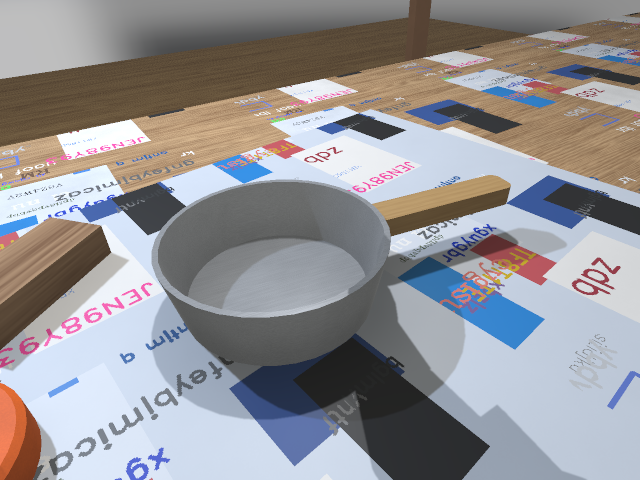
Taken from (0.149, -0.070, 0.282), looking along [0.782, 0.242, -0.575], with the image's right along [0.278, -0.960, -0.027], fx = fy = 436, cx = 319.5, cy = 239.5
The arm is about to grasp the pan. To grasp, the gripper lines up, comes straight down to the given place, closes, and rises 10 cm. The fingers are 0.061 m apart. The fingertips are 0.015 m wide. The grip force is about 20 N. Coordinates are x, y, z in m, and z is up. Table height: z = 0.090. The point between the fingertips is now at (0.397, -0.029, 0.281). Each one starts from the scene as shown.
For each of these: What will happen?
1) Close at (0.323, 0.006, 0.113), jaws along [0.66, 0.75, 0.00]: A finger hits the pan on the way in.
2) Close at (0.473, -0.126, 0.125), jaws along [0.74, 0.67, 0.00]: The fingers miss it, and close on air.
